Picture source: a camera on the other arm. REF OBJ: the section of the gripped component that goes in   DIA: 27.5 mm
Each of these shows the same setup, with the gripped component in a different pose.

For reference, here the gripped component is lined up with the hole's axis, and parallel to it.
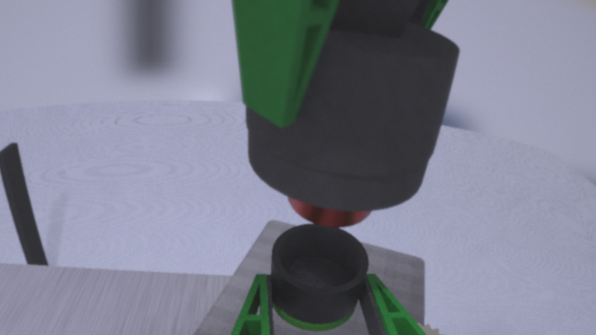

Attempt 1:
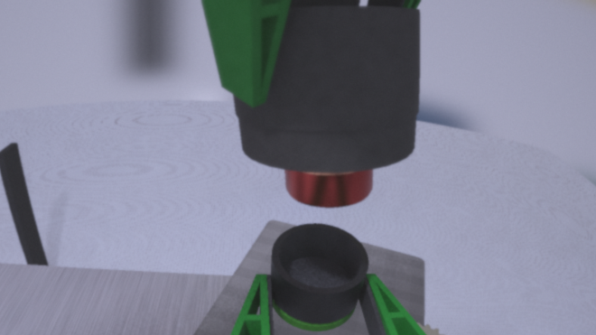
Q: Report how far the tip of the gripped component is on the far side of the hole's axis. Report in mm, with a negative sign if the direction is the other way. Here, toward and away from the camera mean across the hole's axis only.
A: 2.4

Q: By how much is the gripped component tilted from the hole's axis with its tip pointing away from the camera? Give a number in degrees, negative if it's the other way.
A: -9
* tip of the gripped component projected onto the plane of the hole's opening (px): [319, 250]

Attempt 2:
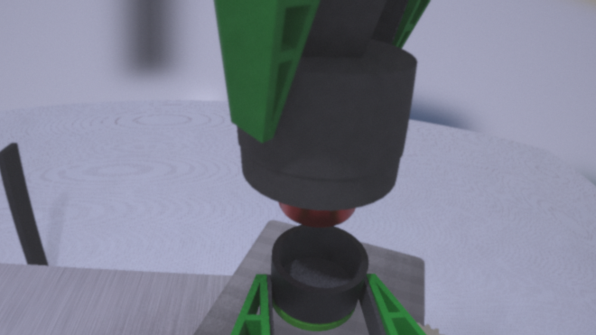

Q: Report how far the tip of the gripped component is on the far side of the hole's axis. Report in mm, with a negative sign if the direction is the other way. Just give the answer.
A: 10.7

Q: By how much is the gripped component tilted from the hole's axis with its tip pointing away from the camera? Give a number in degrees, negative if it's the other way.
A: -2
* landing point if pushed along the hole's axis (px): [313, 234]

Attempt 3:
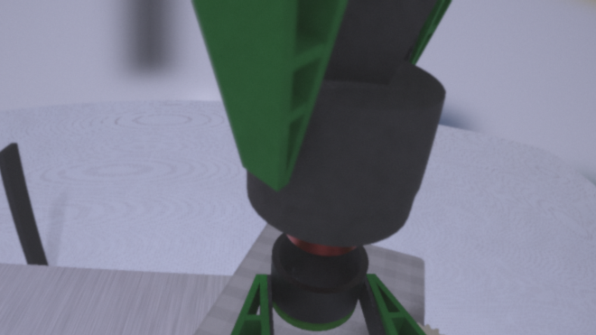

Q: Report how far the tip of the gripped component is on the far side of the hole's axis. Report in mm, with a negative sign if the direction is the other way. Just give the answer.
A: 0.3

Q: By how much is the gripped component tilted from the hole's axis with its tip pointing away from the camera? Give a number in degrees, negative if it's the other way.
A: 0
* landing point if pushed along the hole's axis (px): [319, 254]

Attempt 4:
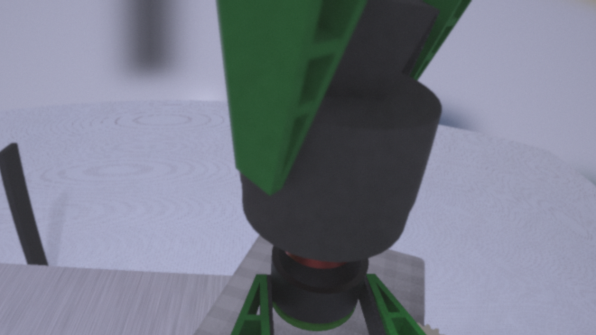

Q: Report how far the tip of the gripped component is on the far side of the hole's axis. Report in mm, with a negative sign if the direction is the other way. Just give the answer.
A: -2.3

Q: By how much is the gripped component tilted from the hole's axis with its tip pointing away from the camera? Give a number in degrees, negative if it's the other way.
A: 0
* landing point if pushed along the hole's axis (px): [316, 259]
